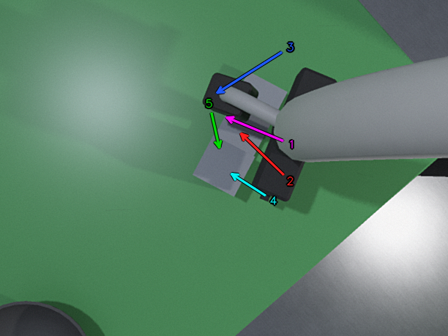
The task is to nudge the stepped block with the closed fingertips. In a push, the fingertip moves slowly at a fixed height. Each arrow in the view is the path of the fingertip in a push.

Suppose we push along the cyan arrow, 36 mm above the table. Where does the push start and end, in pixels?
From (264, 195) to (231, 174)

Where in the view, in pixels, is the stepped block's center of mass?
(232, 149)

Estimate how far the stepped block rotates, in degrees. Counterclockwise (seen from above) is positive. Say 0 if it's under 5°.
-10
